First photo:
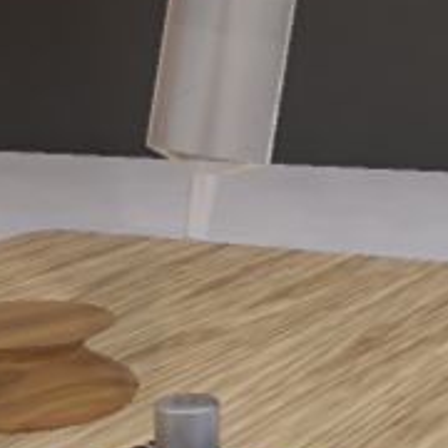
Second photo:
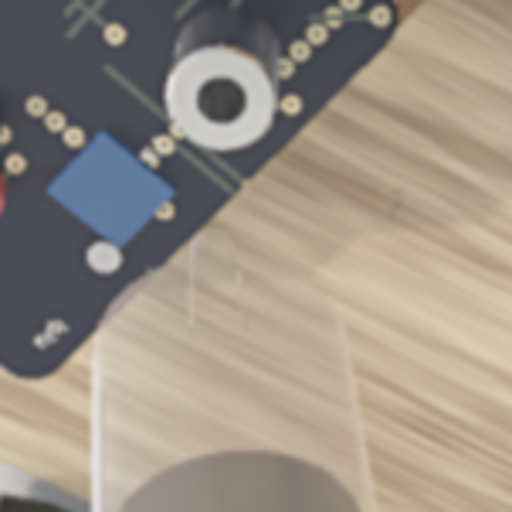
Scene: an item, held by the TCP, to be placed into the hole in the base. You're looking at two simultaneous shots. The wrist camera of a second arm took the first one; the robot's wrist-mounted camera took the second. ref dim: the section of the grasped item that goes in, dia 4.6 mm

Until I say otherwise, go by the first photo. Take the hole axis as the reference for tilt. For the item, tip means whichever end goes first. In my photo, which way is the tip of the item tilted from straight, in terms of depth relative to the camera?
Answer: Toward the camera

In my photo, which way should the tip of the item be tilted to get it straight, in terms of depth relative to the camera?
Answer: Away from the camera

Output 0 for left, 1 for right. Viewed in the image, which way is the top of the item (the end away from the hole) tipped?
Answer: 1

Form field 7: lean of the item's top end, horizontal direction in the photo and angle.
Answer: Right, 11°

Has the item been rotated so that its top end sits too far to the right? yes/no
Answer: yes

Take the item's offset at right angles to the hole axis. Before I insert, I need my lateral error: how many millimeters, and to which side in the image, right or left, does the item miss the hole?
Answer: 2.0 mm, right

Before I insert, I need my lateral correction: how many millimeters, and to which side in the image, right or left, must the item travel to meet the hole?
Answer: 2.0 mm, left

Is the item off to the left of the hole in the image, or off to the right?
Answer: It's off to the right.
